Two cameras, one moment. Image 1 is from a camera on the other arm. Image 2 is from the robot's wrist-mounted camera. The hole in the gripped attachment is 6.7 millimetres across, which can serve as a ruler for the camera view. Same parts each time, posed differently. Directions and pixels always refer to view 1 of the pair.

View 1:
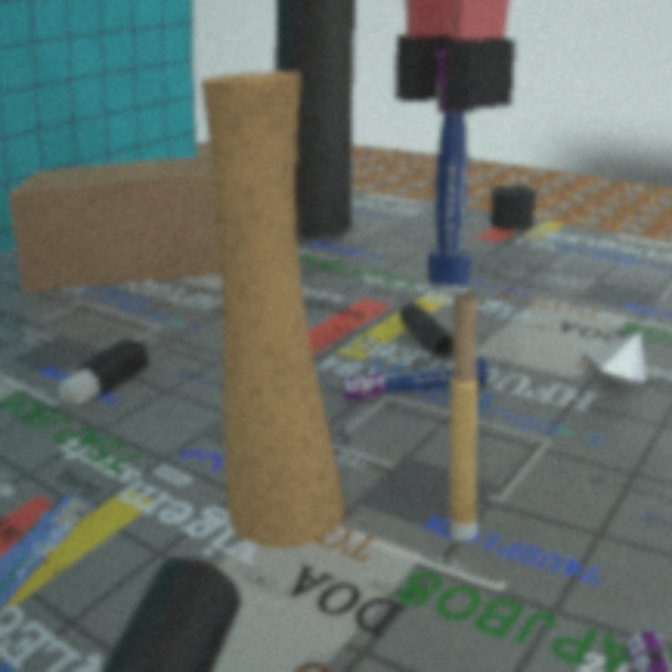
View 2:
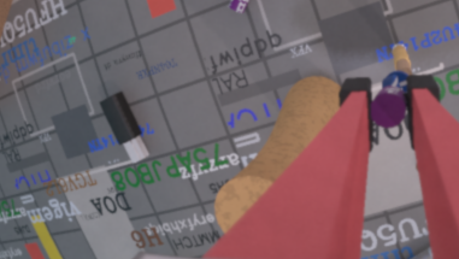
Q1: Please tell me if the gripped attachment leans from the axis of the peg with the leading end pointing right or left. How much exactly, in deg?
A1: 0 degrees

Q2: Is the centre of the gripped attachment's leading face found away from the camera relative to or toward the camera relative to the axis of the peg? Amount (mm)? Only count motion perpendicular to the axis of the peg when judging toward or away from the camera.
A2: 0 mm
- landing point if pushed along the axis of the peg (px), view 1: (448, 296)

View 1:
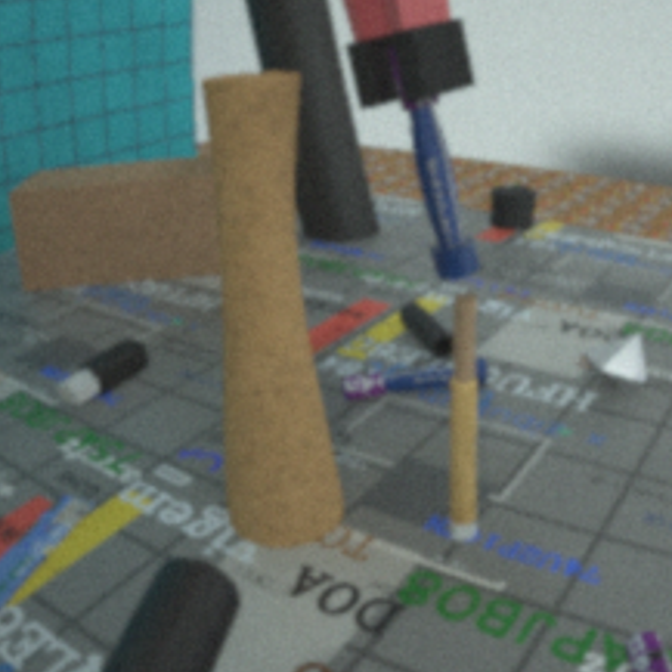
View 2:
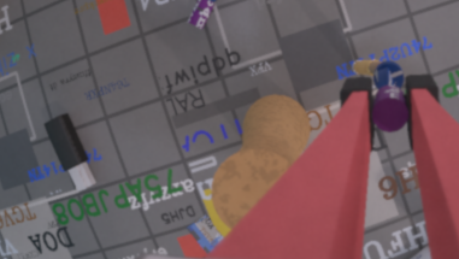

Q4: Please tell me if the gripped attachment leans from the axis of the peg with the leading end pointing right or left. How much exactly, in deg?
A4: 14 degrees right

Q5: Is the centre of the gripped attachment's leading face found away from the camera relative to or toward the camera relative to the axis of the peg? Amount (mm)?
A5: 2 mm toward
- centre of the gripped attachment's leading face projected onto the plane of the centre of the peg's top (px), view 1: (458, 298)

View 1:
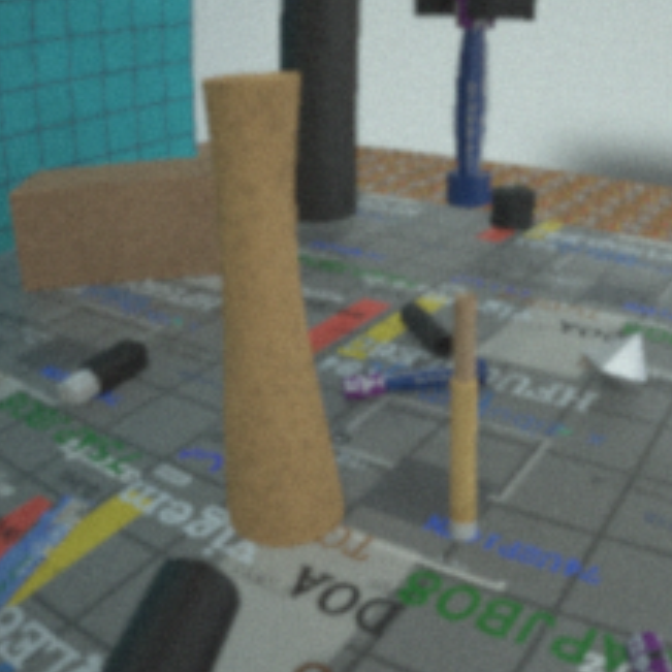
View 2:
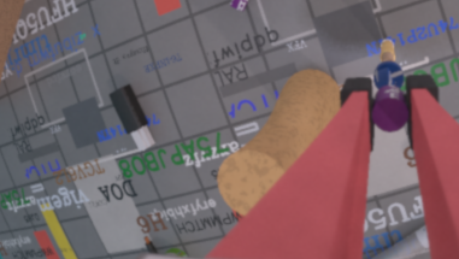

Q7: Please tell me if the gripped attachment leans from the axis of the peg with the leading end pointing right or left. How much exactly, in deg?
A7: 0 degrees

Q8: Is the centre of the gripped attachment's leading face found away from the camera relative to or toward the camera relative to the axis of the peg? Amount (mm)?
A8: 0 mm
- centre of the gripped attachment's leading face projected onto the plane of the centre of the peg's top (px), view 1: (465, 296)

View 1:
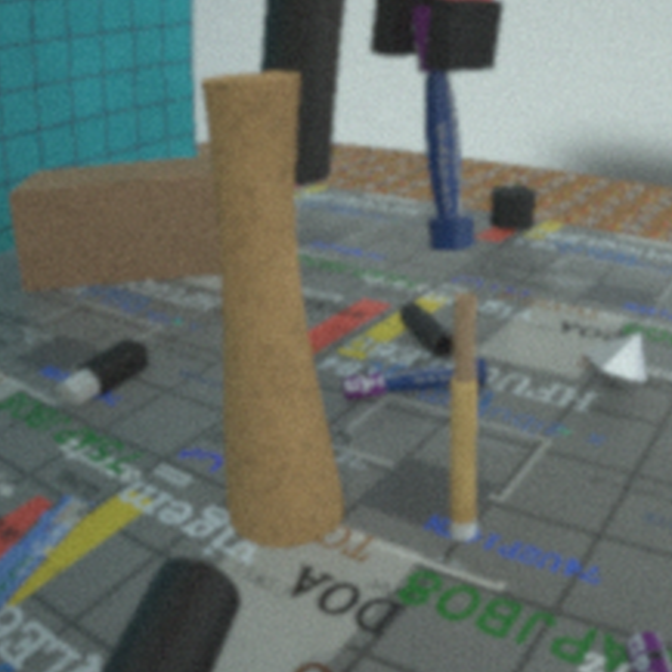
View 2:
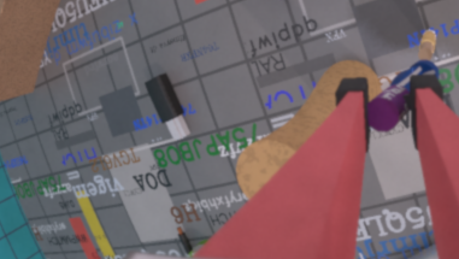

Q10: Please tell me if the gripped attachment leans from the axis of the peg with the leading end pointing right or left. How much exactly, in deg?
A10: 7 degrees right

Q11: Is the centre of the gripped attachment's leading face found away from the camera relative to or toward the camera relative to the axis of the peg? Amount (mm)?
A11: 4 mm toward
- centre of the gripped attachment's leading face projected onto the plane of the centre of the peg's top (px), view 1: (451, 301)

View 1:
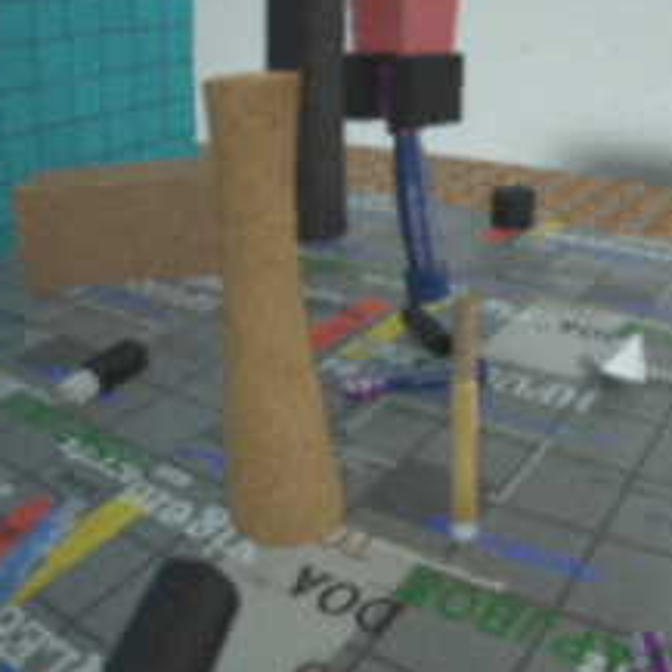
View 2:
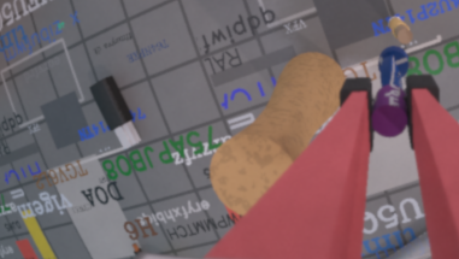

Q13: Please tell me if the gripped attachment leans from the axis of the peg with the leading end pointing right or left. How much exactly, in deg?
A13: 8 degrees right

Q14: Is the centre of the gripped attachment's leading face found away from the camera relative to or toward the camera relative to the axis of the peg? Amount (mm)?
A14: 3 mm toward
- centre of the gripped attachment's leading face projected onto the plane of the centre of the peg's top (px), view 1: (428, 299)
